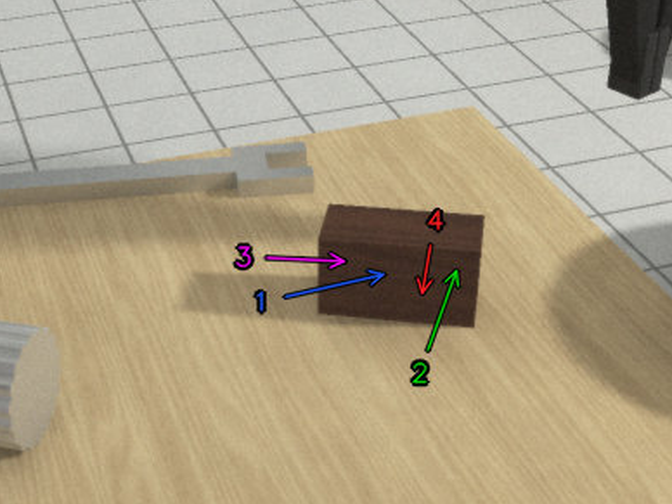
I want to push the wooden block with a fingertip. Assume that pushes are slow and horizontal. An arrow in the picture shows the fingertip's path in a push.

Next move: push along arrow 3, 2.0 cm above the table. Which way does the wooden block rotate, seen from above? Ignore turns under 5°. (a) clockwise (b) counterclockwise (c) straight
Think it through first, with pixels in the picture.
The push goes from [266, 257] to [343, 261].
In the picture, it goes mostly right.
The center of mass is at [400, 265].
The push's line passes through the center of mass.
Pushing right, through the center of mass, slides it with almost no turn.
Answer: c
